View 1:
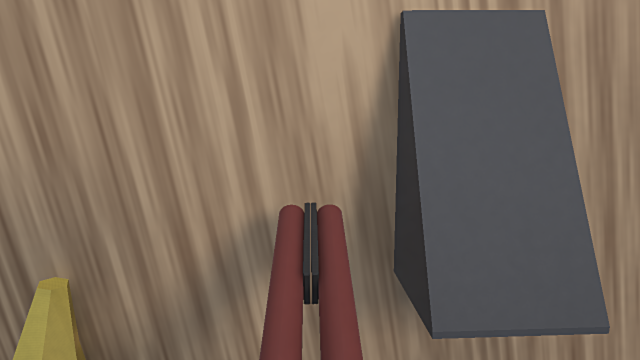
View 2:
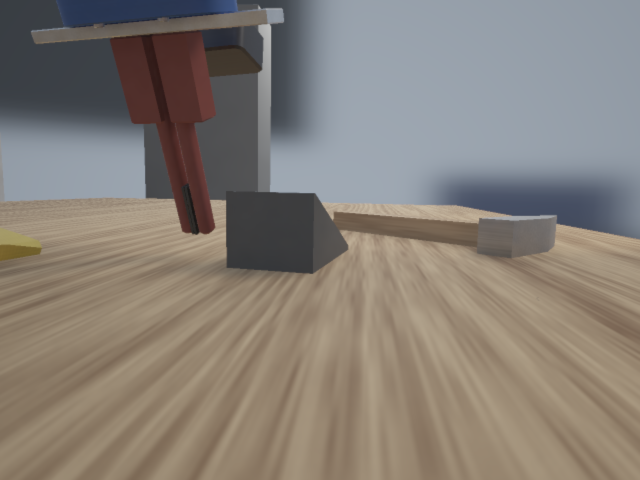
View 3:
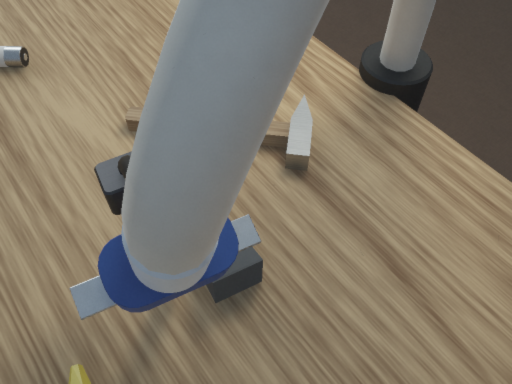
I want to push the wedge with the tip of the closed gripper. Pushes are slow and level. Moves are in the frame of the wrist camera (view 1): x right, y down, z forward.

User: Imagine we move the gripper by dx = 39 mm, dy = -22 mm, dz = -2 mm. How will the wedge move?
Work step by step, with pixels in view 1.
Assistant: The push goes from (310, 216) to (434, 146).
In view 1, it goes mostly right.
The center of mass is at (478, 193).
The push's line passes above the center of mass.
Pushing right, above the center of mass, turns it clockwise.
Answer: It slides, and turns clockwise by about 20° (seen from above).
